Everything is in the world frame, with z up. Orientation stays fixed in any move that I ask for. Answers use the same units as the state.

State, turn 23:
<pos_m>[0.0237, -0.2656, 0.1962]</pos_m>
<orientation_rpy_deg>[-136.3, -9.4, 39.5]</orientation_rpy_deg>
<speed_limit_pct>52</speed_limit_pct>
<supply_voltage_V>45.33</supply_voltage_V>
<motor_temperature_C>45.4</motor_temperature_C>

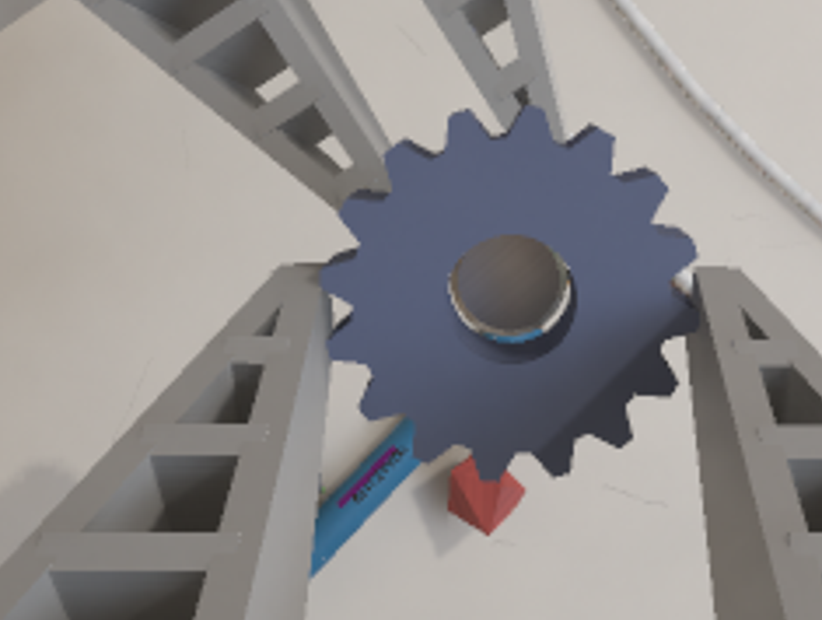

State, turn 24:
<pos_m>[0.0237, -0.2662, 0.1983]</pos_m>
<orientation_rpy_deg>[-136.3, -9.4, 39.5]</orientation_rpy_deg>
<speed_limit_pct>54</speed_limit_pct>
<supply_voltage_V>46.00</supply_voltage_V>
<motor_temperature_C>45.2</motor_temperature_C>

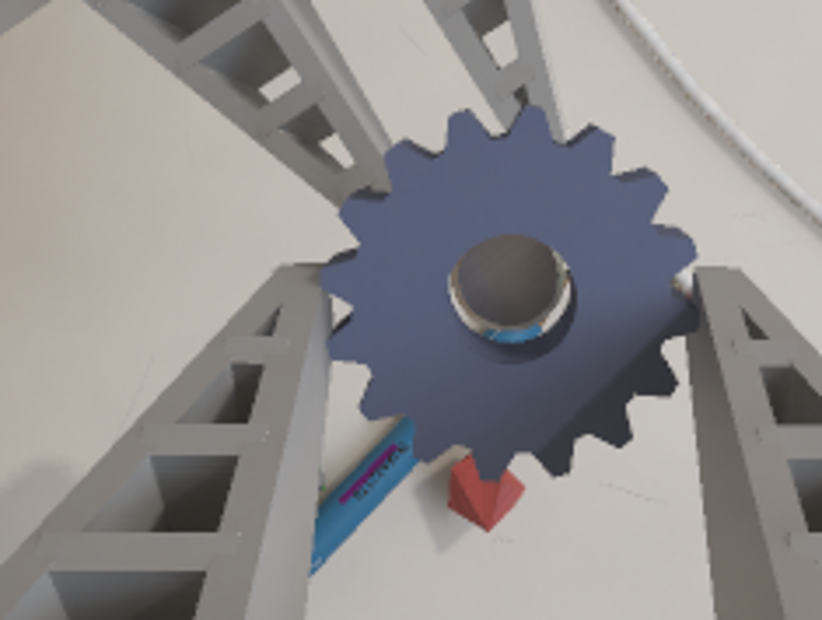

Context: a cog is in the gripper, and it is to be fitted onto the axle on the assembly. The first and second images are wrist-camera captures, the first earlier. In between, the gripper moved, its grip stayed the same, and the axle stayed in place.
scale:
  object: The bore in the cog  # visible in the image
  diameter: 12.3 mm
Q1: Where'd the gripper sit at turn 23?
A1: [0.0237, -0.2656, 0.1962]
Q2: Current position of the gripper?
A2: [0.0237, -0.2662, 0.1983]
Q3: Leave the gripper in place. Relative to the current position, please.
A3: [0.0000, 0.0000, 0.0000]
